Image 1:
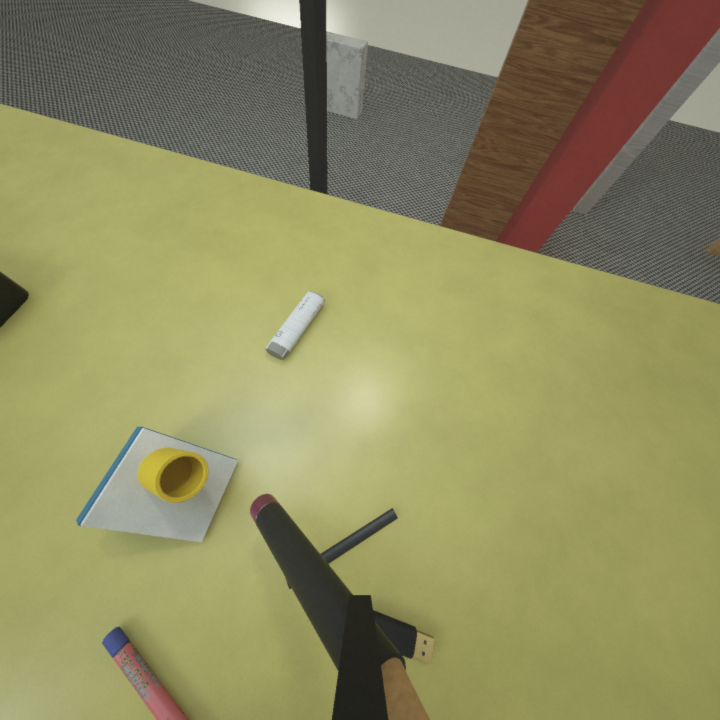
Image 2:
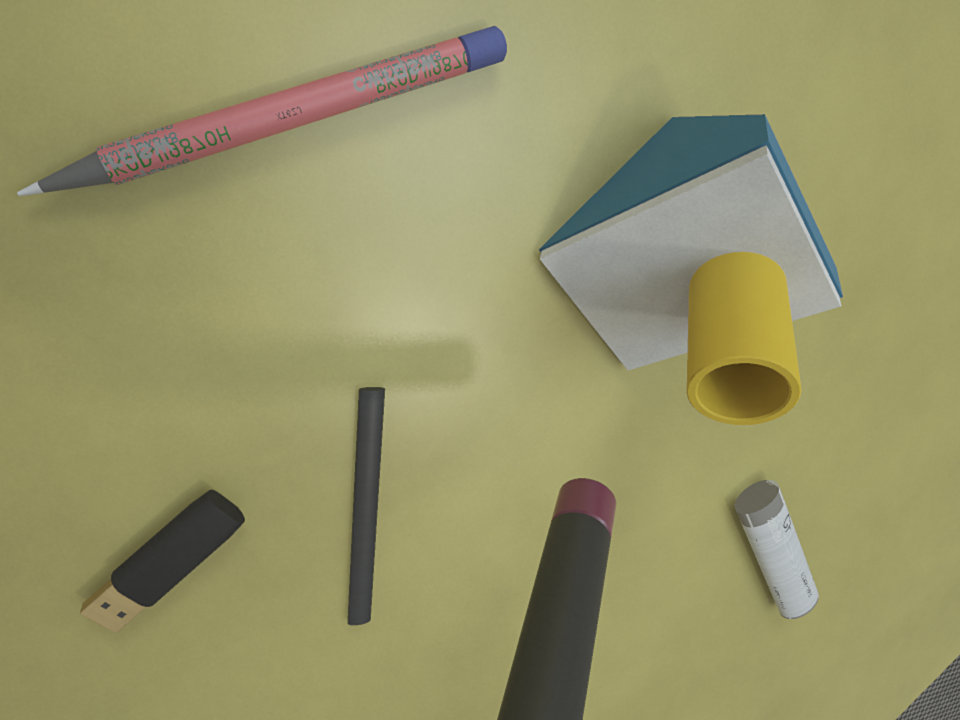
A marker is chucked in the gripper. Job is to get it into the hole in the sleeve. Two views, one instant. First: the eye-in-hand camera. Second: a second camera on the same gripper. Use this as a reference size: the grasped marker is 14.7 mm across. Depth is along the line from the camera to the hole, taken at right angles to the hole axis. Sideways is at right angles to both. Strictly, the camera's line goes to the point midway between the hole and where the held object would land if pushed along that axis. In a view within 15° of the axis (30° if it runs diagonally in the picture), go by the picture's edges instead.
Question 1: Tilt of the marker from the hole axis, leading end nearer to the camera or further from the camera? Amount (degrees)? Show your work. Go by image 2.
If it were straight, the marker would be seen about 59° from end-on
It's seen about 44° from end-on
Its rear end leans 59 - 44 = 15° nearer to the camera, so its leading end points further from the camera
Final answer: 15 degrees further
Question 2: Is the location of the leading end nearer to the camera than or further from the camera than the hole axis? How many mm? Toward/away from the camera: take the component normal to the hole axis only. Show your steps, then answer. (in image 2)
Image 2: leading end at [587, 497], hole at [742, 393]
Image 1: leading end at [263, 506], hole at [183, 476]
Let g be the gap along the axis, d the offset away from image 2's camera, and s the offset to the right in image 2
s ≈ -35.8 mm
In image 2 it looks 25.5 mm out along the axis: 0.76 g + 0.65 d + 0.09 s = 25.5
In image 1 it looks -0.2 mm across the axis (down is positive): -0.92 d - 0.39 s = -0.2
Solving: g = 24.6 mm, d = 15.4 mm
Final answer: 15.4 mm further
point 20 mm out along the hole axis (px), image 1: [196, 481]
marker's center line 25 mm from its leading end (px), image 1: [277, 528]
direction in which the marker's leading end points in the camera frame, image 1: [-0.58, -0.01, 0.82]
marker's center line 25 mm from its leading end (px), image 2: [571, 574]
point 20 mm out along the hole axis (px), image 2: [745, 460]
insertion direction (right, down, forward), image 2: [0.23, -0.72, 0.65]
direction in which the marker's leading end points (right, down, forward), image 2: [0.29, -0.51, 0.81]
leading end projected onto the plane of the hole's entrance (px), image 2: [598, 421]
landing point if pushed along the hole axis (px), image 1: [242, 498]
